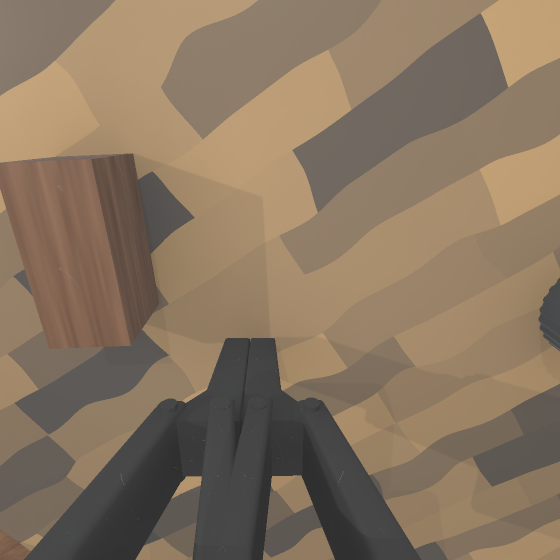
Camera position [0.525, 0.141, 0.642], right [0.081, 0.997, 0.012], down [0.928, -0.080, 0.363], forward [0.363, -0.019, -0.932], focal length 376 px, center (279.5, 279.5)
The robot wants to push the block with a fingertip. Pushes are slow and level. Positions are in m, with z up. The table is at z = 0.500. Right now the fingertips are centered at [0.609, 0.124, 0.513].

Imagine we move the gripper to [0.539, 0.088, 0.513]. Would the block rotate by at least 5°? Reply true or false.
true
